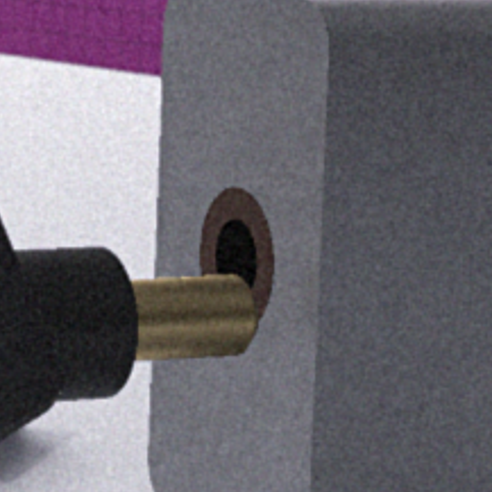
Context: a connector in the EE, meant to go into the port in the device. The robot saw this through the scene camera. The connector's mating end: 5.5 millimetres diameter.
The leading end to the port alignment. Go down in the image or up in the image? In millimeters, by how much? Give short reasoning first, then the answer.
Leading end at (244,314), port at (236,259)
Gap along the axis ≈ 3.5 mm
Pushed straight in, it lands at (288,312)
Its miss has a component of 55.2 px down in the image
Scale that way ≈ 14.41 px/mm
Offset = 55.2 / 14.41 = 3.8 mm
So: 3.8 mm up
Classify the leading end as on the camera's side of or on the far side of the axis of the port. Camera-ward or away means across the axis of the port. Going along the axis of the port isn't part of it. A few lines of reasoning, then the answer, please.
Leading end at (244,314), port at (236,259)
Gap along the axis ≈ 3.5 mm
Pushed straight in, it lands at (288,312)
Its miss has a component of 49.3 px towards the camera
Scale that way ≈ 7.41 px/mm
Offset = 49.3 / 7.41 = 6.7 mm
So: camera's side
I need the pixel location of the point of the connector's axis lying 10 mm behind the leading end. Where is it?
(115,321)
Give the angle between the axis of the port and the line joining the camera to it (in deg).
60
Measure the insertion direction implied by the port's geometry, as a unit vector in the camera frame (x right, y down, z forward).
[0.88, -0.03, 0.48]
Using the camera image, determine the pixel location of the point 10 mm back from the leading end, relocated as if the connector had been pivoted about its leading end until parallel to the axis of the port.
(115,321)
